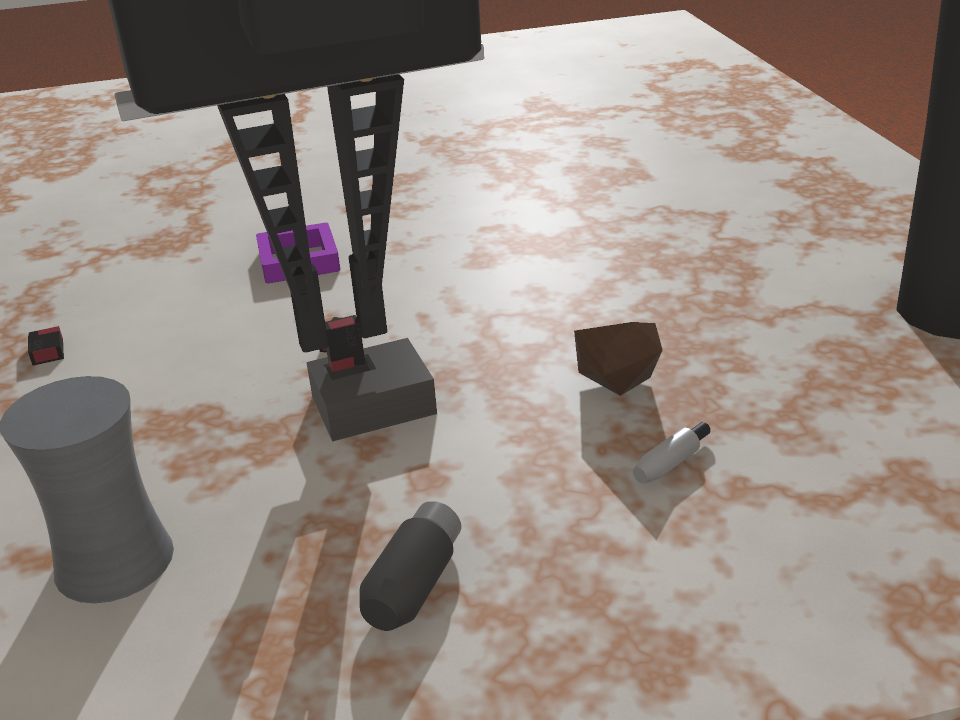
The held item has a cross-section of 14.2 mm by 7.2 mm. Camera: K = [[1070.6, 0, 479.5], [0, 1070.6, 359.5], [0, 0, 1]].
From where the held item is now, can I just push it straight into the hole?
Yes. It's lined up and straight, so slide it straight in.
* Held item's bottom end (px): (347, 364)
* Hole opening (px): (349, 367)
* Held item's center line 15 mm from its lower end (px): (342, 333)
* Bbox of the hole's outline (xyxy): [325, 355, 373, 378]
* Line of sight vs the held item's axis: 58.0°
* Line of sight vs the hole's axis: 57.8°
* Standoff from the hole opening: 1.1 mm
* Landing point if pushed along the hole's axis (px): (347, 366)
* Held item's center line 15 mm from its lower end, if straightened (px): (342, 333)
